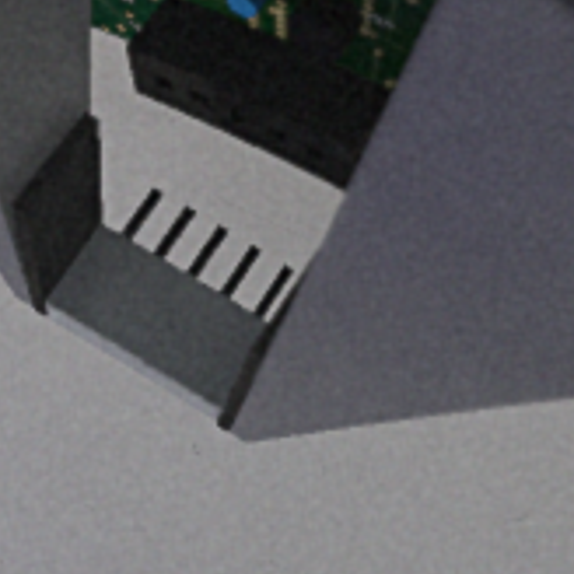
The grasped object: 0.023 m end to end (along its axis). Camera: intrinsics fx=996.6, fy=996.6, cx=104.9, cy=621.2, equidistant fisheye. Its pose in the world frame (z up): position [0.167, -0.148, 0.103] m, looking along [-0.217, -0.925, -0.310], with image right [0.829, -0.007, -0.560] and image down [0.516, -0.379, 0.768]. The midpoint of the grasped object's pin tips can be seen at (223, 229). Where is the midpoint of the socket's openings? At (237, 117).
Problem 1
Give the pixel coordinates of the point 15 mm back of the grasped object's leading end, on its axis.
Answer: (163, 316)
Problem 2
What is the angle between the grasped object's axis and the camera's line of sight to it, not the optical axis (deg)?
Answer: 67
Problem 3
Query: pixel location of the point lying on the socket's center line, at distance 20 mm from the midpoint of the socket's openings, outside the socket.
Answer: (147, 242)
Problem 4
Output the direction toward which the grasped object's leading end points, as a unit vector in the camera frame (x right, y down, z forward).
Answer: [0.54, -0.84, 0.00]
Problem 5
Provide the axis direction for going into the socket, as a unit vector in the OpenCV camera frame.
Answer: [0.54, -0.84, 0.00]
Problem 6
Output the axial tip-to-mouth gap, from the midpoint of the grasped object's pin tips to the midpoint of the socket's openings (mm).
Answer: 6
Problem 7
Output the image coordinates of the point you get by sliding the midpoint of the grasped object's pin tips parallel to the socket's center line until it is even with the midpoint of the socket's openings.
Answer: (246, 196)
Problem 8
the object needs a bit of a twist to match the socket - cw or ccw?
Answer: ccw
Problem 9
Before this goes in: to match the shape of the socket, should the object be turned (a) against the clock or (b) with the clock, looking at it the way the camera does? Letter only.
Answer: a
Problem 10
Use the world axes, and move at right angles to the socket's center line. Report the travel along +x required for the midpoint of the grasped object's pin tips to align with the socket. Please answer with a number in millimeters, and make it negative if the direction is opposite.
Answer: 0
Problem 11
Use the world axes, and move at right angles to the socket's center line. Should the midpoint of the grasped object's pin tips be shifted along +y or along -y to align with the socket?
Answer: +y
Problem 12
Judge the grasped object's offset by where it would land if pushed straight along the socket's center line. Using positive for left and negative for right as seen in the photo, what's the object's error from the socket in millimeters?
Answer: -7 mm
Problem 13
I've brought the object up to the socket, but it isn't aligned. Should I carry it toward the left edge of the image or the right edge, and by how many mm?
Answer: The left edge, 7 mm
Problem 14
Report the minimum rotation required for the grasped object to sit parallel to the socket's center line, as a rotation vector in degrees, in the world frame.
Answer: [0, 0, 0]
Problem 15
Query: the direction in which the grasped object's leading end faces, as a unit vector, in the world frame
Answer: [0.01, 0.31, -0.95]
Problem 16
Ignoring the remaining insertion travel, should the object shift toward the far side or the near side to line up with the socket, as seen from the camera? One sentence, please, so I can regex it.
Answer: It should shift toward the near side.
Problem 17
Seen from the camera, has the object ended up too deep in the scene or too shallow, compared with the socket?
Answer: Too deep
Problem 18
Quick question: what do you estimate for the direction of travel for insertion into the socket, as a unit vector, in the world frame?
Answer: [0.01, 0.31, -0.95]
